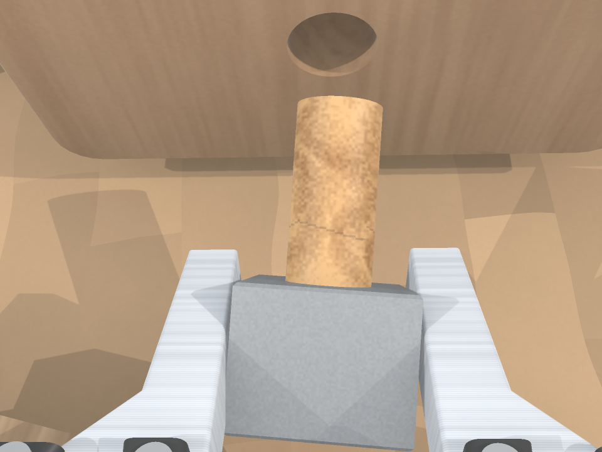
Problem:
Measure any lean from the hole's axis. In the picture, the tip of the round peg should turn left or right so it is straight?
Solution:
left
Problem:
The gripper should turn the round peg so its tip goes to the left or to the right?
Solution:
So the tip goes to the left.
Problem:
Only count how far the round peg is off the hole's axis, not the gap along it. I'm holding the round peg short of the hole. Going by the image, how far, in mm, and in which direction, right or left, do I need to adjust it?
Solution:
1.0 mm, left
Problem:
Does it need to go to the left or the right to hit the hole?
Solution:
left
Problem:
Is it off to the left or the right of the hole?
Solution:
right
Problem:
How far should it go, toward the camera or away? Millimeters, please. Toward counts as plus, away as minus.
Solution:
+2.7 mm
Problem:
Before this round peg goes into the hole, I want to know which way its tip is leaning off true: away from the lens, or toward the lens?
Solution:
Toward the lens
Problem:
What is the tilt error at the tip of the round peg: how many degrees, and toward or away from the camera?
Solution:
24° toward the camera
